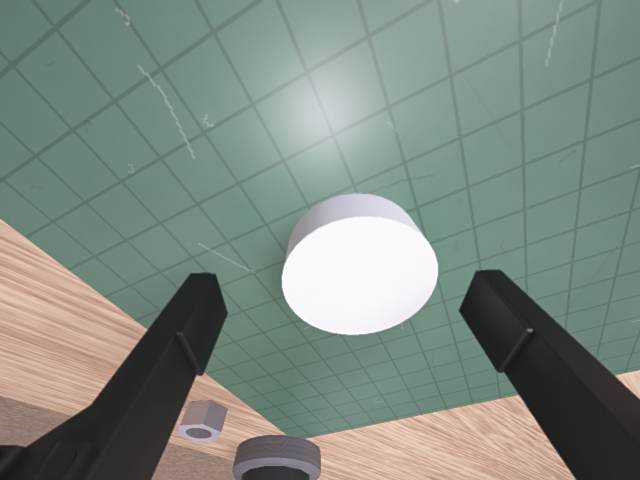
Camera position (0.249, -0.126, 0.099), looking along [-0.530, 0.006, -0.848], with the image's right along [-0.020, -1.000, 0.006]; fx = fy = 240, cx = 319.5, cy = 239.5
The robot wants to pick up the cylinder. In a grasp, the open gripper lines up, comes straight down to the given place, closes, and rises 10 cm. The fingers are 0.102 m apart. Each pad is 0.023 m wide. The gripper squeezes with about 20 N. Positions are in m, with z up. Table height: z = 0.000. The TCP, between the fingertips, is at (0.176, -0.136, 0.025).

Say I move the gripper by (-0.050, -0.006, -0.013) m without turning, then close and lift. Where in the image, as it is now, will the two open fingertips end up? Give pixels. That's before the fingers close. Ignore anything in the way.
(261, 341) and (438, 339)

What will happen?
The fingers miss it, and close on air.

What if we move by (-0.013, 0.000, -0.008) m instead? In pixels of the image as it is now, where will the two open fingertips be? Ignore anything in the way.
(234, 301) and (449, 299)

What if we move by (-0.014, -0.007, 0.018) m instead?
(232, 355) and (497, 352)
